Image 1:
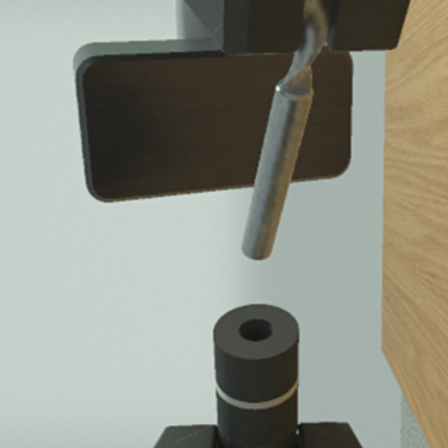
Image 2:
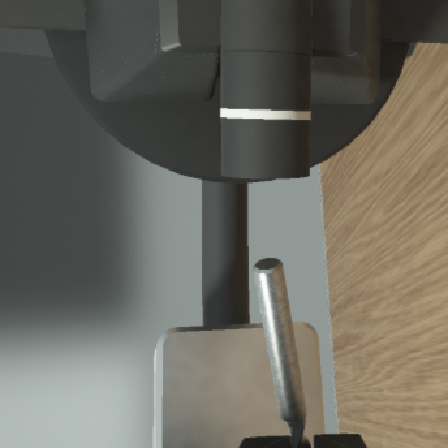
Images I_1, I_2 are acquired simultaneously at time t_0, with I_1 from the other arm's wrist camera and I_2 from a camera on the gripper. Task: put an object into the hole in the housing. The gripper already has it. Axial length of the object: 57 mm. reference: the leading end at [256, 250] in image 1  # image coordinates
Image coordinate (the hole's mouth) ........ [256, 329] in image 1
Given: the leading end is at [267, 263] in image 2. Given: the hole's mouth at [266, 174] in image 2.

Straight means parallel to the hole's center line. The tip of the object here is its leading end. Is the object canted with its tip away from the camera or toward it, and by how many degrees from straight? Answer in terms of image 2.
Tip toward the camera, 16°
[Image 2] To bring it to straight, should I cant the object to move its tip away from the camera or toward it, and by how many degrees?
Tip away from the camera, 16°
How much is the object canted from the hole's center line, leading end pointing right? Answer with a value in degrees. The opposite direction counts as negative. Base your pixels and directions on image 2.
-9
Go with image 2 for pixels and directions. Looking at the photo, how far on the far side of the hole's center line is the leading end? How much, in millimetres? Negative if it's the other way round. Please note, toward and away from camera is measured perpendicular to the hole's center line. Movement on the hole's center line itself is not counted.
-1.2
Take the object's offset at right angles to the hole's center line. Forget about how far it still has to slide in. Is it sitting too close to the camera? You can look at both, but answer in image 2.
Yes
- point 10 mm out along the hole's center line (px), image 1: [255, 266]
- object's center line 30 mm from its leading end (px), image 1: [304, 49]
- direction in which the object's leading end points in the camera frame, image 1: [-0.23, 0.74, 0.63]
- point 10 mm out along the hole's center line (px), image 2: [265, 250]
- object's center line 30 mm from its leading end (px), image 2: [297, 438]
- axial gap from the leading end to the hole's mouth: 11.5 mm
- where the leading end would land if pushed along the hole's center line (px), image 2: [267, 175]
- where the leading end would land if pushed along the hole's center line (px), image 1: [257, 323]
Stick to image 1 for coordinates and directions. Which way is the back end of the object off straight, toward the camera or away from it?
Toward the camera, by 15°.
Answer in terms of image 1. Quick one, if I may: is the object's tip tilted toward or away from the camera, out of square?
Away
